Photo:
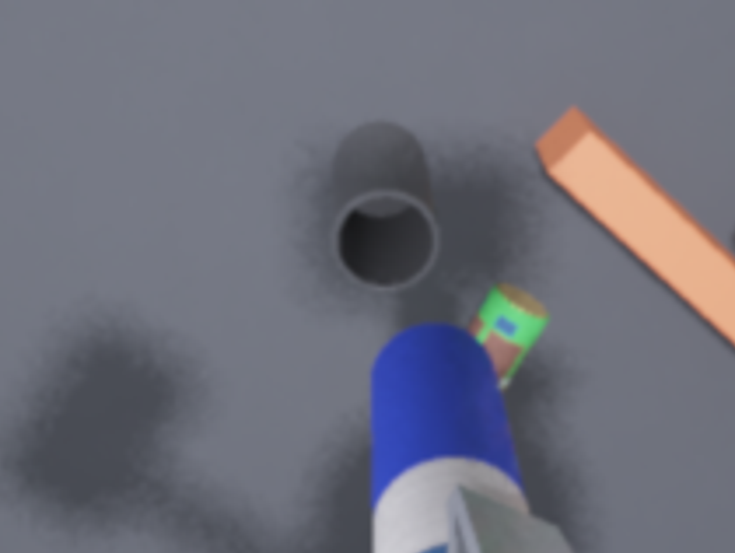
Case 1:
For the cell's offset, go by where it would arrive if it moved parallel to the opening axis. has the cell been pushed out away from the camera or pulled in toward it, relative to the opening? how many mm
pulled in toward the camera, 9 mm

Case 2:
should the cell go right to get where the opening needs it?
no
